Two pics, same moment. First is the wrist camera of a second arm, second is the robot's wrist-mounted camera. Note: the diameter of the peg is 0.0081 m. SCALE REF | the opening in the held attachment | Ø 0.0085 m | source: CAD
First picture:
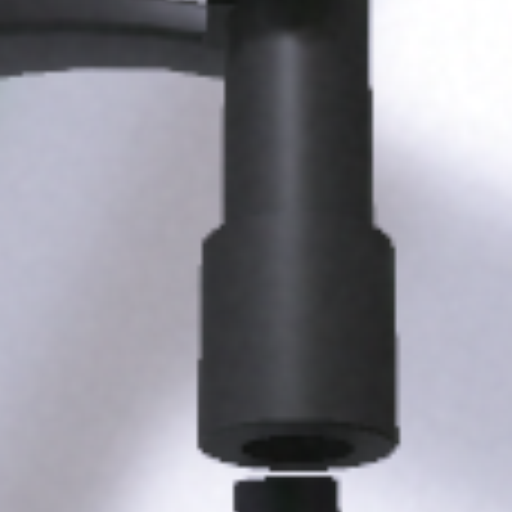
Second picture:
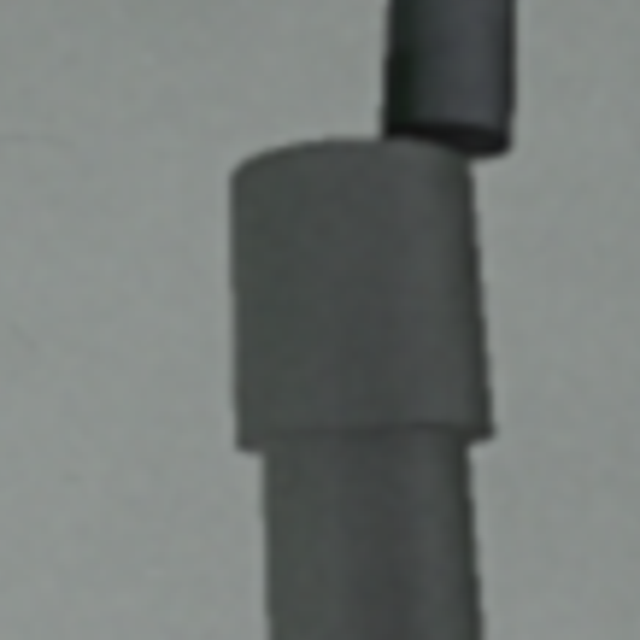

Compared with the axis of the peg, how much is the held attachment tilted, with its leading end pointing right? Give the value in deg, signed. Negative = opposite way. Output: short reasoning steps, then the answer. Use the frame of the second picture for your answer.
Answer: Leading end at (350, 171)
20 mm back along its center line: (369, 520)
If it were straight, that would be at (327, 519)
The difference has a component of 41.5 px right
At about 18.01 px/mm, that's 41.5 / 18.01 = 2.3 mm
Its rear end leans asin(2.3 / 20) = 7° that way, so its leading end points left
Answer: -7
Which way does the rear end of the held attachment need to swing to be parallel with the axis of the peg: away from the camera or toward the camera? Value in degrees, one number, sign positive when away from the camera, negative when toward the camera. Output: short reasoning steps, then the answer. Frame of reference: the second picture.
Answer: If it were straight, the held attachment would be seen about 73° from end-on
It's seen about 75° from end-on
Its rear end leans 75 - 73 = 2° away from the camera, so its leading end points toward the camera
Answer: -2
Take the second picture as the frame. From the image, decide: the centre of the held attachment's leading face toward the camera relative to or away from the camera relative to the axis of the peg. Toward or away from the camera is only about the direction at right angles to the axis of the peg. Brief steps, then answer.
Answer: The second picture: leading end at (350, 171), peg at (446, 142)
The first picture: leading end at (297, 449), peg at (286, 481)
Let g be the gap along the axis, d the offset away from the second picture's camera, and s the offset to the right in the second picture
s ≈ -5.6 mm
In the second picture it looks 2.0 mm out along the axis: 0.95 g + 0.31 d + 0.01 s = 2.0
In the first picture it looks 0.9 mm across the axis (right is positive): 1.0 d + 0.08 s = 0.9
Solving: g = 1.7 mm, d = 1.3 mm
Answer: away
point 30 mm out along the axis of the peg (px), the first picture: (273, 116)
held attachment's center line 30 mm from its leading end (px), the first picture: (297, 86)
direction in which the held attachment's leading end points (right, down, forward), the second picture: [-0.04, -0.91, 0.41]
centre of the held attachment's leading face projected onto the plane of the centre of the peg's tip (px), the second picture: (352, 143)
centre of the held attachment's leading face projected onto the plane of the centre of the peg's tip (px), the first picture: (298, 472)
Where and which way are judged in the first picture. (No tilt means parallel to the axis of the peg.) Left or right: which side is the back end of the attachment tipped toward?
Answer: Right
